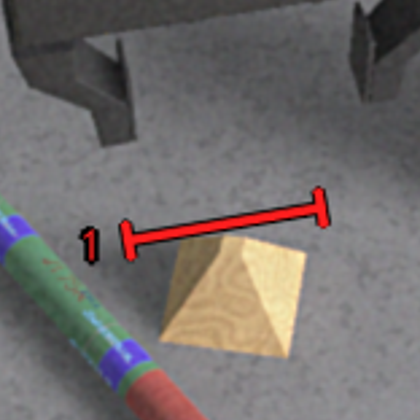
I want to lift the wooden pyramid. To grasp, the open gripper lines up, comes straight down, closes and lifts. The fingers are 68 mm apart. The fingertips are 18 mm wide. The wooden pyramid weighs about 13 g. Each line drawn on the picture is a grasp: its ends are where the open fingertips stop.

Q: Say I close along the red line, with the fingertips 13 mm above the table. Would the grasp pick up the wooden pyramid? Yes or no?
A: No
